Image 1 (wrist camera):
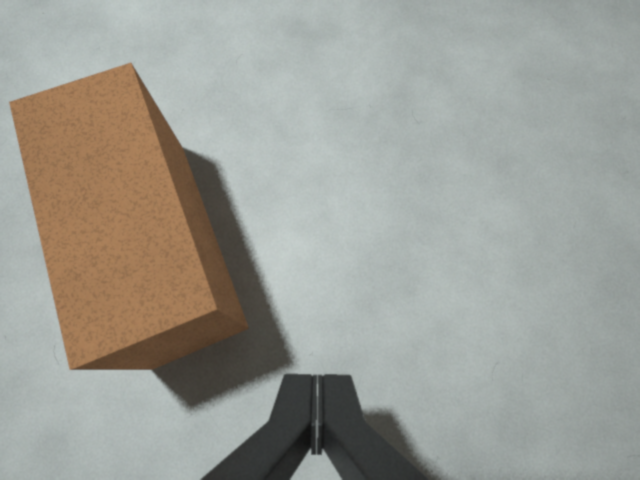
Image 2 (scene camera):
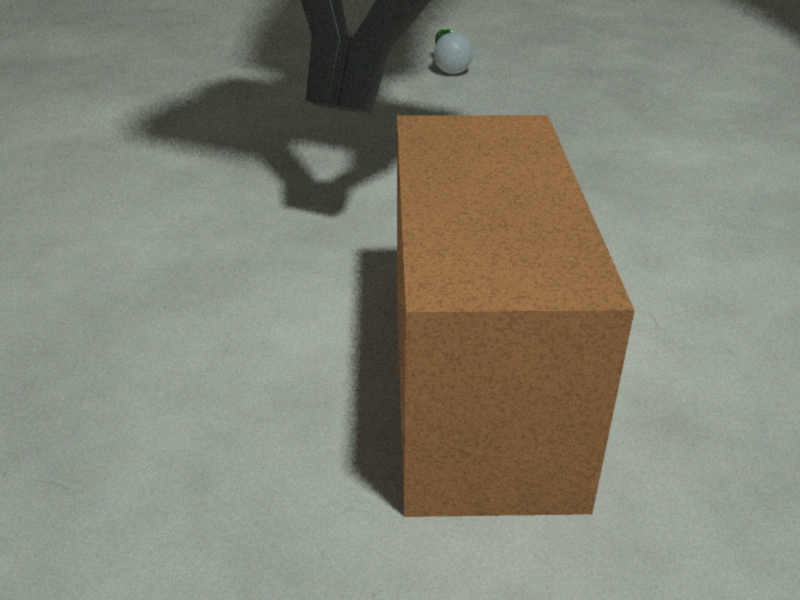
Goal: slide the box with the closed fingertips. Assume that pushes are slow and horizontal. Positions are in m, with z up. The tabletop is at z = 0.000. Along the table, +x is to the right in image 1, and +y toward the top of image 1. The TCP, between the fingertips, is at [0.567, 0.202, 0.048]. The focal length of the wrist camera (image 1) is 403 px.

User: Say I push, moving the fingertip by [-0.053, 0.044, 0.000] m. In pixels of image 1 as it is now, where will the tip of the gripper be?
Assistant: [160, 247]

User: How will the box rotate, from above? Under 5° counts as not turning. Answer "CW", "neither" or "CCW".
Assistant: neither

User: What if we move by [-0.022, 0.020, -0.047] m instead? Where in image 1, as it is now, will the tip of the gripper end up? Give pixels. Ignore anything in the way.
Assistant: [265, 334]

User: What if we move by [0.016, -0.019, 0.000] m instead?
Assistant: [373, 458]

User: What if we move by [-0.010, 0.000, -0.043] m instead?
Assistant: [293, 383]

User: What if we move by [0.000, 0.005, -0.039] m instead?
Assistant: [317, 371]

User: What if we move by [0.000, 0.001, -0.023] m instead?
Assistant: [316, 382]

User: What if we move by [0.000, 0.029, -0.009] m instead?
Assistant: [317, 297]
